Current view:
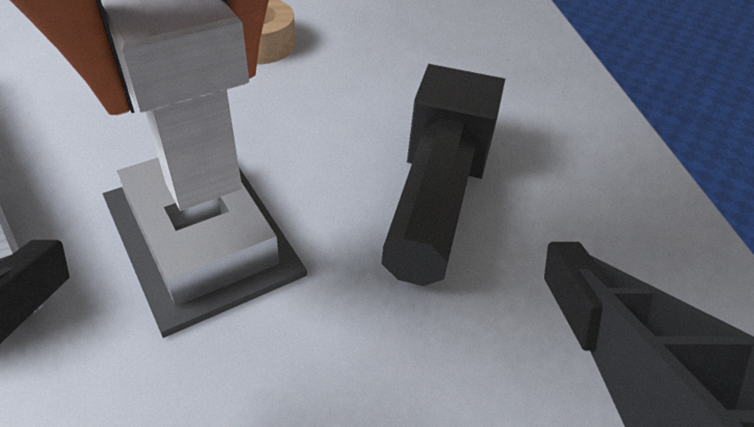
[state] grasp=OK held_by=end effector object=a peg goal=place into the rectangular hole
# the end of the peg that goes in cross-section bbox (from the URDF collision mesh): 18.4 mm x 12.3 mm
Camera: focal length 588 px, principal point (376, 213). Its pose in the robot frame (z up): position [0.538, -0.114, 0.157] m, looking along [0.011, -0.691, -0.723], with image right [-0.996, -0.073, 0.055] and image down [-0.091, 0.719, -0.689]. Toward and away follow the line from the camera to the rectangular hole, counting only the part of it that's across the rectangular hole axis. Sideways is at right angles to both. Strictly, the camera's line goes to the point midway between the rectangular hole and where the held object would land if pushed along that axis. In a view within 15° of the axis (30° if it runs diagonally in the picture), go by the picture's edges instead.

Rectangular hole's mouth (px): (196, 209)
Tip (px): (204, 186)
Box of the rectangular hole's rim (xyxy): [163, 188, 229, 231]
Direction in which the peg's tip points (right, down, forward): [-0.05, 0.69, 0.72]
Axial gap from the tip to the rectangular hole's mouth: 26.6 mm
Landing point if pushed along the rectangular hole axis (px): (217, 246)

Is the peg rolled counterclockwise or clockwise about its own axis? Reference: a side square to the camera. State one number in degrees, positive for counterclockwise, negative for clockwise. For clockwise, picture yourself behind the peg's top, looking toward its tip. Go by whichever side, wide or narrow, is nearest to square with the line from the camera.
12

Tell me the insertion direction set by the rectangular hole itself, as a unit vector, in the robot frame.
[0.00, 0.00, -1.00]

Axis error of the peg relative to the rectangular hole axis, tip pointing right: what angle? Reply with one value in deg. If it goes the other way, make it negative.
0

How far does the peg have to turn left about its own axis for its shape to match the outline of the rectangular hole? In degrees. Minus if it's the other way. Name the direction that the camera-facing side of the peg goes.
0

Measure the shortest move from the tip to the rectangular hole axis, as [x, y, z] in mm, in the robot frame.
[11.1, -15.3, 0.0]

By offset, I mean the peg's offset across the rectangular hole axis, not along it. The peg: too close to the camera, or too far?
Too close

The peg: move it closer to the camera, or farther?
Farther

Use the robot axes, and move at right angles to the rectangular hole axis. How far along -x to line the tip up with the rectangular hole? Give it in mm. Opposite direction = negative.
-11.1
